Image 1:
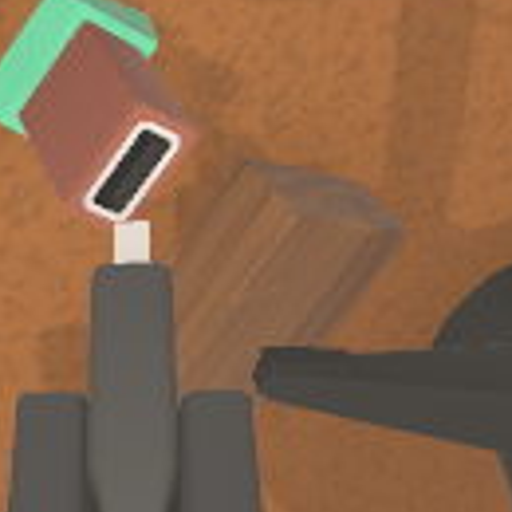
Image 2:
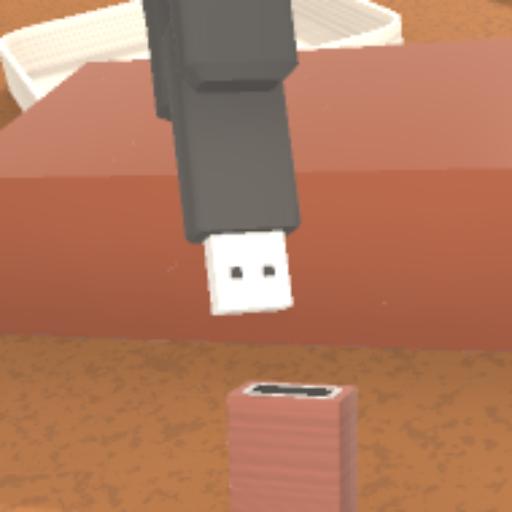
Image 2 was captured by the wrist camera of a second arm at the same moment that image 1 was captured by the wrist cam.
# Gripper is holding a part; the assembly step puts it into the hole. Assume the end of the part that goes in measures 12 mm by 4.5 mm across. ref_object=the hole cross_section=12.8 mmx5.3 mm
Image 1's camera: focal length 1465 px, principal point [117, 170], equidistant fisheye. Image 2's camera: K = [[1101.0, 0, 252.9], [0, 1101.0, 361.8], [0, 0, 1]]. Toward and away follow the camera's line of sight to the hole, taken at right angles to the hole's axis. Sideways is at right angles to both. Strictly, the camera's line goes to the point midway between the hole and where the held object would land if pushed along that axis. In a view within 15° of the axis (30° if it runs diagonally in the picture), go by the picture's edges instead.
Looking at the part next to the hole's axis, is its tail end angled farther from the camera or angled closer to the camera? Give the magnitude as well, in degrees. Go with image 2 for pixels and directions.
farther, 17 degrees
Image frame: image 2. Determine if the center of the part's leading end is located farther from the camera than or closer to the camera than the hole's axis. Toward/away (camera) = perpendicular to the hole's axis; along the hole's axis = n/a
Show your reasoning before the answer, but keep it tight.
Image 2: tip at [252, 310], hole at [292, 390]
Image 1: tip at [133, 258], hole at [131, 171]
Let g be the gap along the axis, d the offset away from image 2's camera, and s the offset to the right in image 2
s ≈ -5.9 mm
In image 2 it looks 12.6 mm out along the axis: 0.97 g + 0.23 d = 12.6
In image 1 it looks -5.6 mm across the axis (right is positive): -0.73 d + 0.68 s = -5.6
Solving: g = 12.5 mm, d = 2.2 mm
Answer: farther
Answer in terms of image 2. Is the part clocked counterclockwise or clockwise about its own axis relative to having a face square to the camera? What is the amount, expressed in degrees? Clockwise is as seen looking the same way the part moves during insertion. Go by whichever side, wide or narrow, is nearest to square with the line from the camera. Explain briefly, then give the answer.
Across its tip, its midline runs from [215, 313] to [288, 307]
Square to the camera, that would run from [214, 315] to [290, 306]
So it's rolled about 18° counterclockwise
Answer: counterclockwise, 18 degrees
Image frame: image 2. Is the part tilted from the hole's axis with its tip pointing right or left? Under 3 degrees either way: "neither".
right
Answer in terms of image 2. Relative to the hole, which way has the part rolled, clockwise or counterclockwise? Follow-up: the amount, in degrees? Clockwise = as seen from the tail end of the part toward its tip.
counterclockwise, 38 degrees
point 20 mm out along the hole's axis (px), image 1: [181, 254]
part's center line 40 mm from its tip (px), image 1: [134, 479]
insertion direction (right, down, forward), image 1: [-0.30, -0.51, 0.81]
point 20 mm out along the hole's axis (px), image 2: [289, 263]
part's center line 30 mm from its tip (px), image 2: [230, 124]
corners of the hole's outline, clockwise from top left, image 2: [247, 392], [259, 384], [336, 389], [326, 396]
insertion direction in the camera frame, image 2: [0.03, 0.98, 0.20]
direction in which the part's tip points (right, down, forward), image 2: [0.12, 0.99, -0.09]
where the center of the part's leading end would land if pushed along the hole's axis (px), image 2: [254, 388]
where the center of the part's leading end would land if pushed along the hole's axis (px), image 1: [104, 207]
